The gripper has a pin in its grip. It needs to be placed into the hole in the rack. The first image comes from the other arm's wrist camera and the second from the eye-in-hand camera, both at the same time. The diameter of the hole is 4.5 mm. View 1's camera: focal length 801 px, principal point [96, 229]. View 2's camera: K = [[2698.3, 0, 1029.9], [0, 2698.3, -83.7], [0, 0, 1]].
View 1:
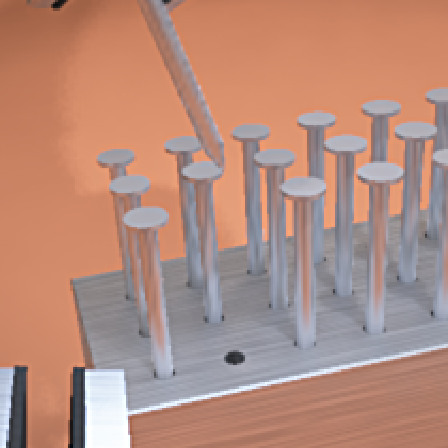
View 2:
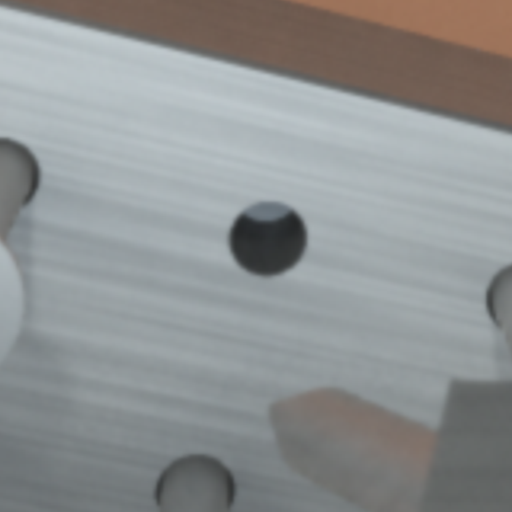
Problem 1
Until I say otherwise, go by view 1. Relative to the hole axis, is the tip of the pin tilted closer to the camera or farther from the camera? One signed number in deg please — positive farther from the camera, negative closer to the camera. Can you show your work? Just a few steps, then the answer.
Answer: If it were straight, the pin would be seen about 65° from end-on
It's seen about 54° from end-on
Its back end leans 65 - 54 = 11° closer to the camera, so its tip points farther from the camera
Final answer: 11

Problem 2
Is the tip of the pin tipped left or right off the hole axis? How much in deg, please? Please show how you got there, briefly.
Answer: Tip at [223, 170]
30 mm back along its center line: [164, 33]
If it were straight, that would be at [213, 7]
The difference has a component of 50.3 px left
At about 6.15 px/mm, that's 50.3 / 6.15 = 8.2 mm
Its back end leans asin(8.2 / 30) = 16° that way, so its tip points right
Final answer: Right, 16 deg

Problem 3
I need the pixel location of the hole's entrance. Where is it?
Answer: [234, 358]

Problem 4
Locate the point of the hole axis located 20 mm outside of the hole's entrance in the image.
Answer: [229, 278]

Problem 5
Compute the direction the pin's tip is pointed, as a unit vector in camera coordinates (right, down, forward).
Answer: [0.41, 0.70, 0.58]

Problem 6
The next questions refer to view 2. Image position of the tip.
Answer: [273, 409]

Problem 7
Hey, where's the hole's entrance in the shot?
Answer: [268, 238]

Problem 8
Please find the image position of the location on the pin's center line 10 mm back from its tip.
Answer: [362, 452]

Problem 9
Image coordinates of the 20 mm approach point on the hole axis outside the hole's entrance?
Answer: [270, 306]

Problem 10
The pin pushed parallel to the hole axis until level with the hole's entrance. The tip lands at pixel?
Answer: [268, 234]

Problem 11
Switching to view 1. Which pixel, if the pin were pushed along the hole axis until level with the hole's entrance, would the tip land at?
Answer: [235, 358]
